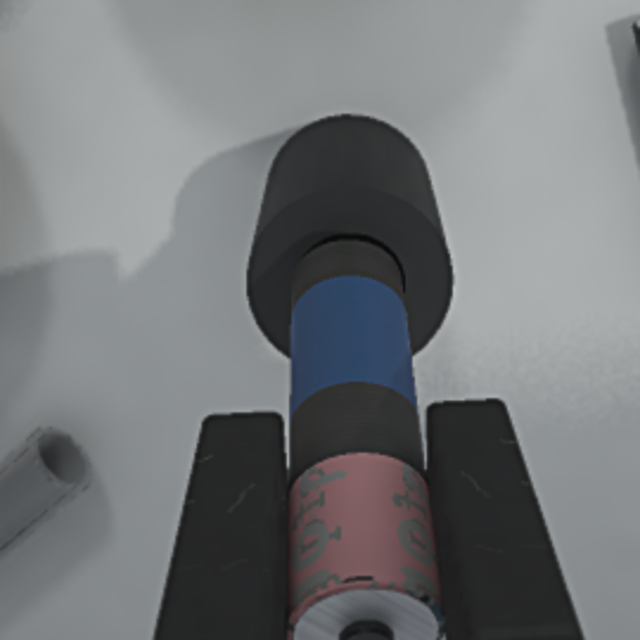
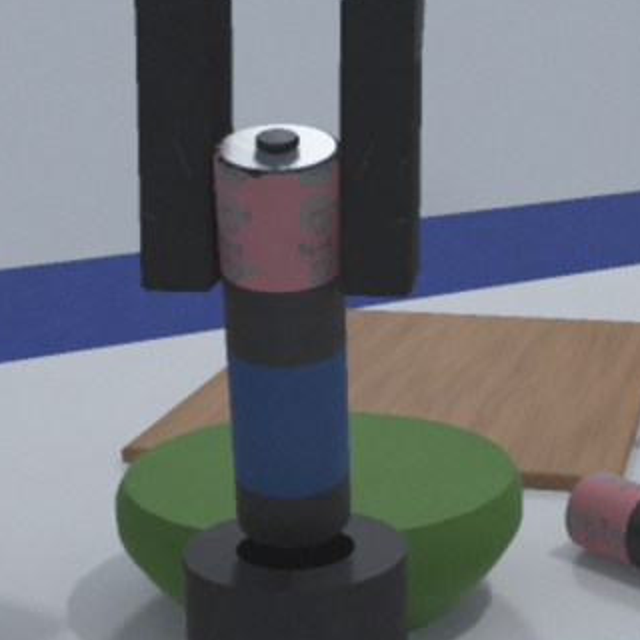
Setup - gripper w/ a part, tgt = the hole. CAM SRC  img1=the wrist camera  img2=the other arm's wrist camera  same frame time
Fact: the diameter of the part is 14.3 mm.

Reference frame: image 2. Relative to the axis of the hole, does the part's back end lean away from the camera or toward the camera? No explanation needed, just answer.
toward

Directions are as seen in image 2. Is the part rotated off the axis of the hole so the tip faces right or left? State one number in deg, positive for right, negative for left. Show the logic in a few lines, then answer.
Tip at (294, 516)
50 mm back along its center line: (277, 146)
If it were straight, that would be at (283, 118)
The difference has a component of 6.9 px left
At about 8.74 px/mm, that's 6.9 / 8.74 = 0.8 mm
Its back end leans asin(0.8 / 50) = 1° that way, so its tip points right
So: +1

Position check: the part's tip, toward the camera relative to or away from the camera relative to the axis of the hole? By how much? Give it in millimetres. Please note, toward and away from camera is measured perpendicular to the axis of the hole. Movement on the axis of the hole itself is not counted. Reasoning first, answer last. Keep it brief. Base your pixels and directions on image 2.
Image 2: tip at (294, 516), hole at (295, 547)
Image 1: tip at (346, 282), hole at (350, 284)
Let g be the gap along the axis, d the offset away from image 2's camera, and s the offset to the right in image 2
s ≈ -0.1 mm
In image 2 it looks 3.9 mm out along the axis: 0.93 g + 0.37 d = 3.9
In image 1 it looks -0.2 mm out along the axis: 0.41 g - 0.9 d - 0.16 s = -0.2
Solving: g = 3.5 mm, d = 1.8 mm
So: away, 1.8 mm

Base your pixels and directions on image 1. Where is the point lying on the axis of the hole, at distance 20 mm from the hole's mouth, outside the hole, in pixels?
(350, 356)

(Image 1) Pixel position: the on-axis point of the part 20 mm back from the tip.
(352, 393)

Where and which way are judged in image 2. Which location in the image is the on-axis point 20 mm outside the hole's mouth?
(291, 393)

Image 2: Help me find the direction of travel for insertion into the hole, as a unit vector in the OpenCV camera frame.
[0.00, 0.97, 0.23]

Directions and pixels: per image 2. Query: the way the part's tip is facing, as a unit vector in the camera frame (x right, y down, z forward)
[-0.01, 0.89, 0.46]

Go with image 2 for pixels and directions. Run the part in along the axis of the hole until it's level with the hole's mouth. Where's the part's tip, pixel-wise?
(294, 542)

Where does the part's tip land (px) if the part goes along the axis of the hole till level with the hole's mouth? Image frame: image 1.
(346, 272)
